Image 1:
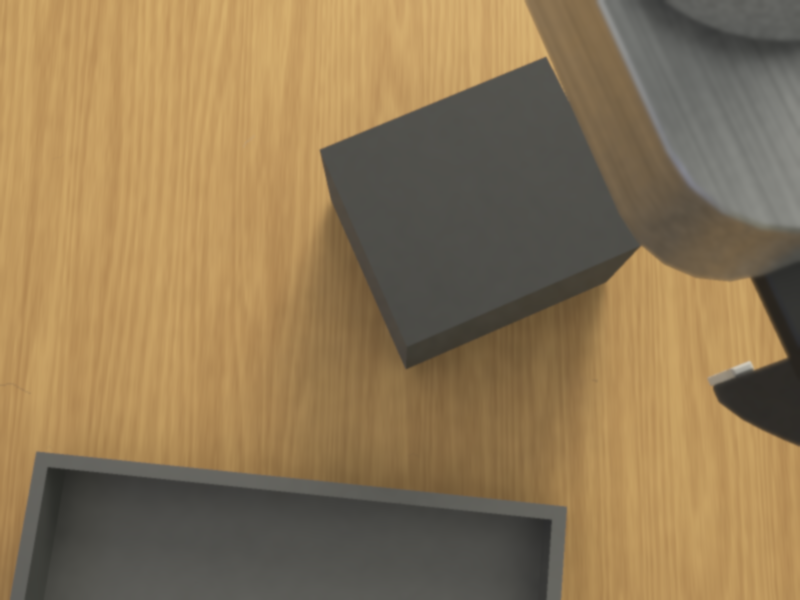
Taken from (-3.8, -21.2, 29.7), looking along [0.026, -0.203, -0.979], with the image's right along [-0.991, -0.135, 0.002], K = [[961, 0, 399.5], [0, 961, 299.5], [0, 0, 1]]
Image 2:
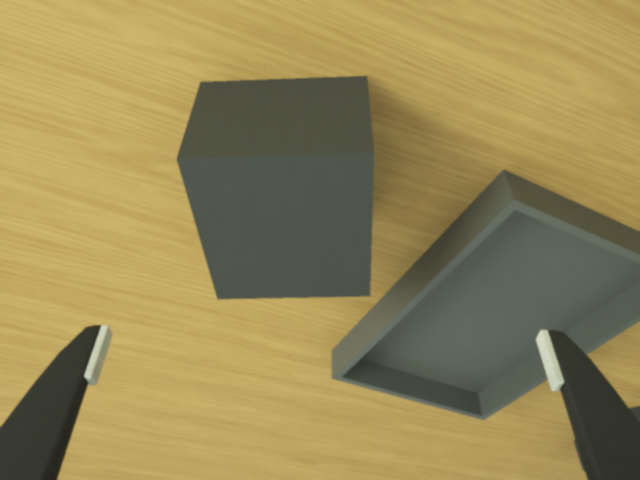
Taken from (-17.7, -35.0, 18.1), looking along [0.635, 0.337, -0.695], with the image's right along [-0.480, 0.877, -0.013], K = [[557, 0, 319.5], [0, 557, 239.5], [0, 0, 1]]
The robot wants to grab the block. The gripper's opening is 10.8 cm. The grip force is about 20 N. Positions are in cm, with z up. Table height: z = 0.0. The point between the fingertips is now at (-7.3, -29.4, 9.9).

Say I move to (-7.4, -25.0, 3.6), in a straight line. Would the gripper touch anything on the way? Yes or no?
Yes

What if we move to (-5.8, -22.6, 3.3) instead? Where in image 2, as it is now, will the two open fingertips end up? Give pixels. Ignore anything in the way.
(319, 258) and (593, 261)

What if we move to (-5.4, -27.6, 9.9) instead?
(159, 381) and (536, 385)

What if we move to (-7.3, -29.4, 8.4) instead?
(126, 283) and (523, 288)

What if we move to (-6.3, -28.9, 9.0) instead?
(129, 324) and (515, 328)

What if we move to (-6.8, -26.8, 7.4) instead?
(213, 293) and (567, 297)

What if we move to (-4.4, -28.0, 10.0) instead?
(134, 394) and (501, 398)

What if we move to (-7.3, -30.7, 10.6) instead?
(49, 336) and (504, 341)

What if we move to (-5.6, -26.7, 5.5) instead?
(213, 269) and (527, 273)
